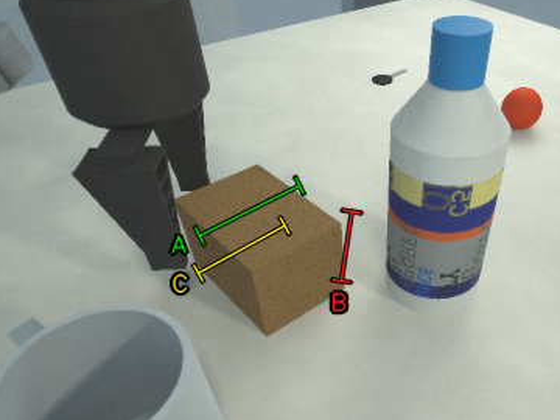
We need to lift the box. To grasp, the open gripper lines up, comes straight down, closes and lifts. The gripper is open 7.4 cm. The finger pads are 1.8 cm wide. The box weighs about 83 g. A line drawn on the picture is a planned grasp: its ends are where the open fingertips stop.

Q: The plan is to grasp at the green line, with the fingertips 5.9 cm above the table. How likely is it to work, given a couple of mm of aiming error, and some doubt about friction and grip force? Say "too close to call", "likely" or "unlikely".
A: unlikely
